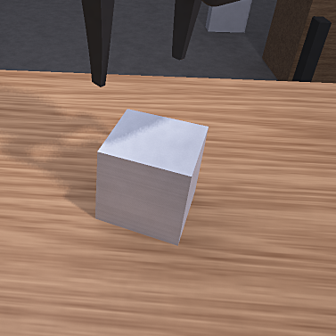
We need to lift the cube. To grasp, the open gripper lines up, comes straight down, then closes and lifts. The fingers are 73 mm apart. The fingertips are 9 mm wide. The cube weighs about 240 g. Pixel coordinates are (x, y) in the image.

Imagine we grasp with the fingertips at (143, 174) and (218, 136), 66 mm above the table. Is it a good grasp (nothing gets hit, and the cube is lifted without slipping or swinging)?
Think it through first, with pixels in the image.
Way in: clear.
Between the pads: nothing. They close 2 mm short of it.
Answer: No
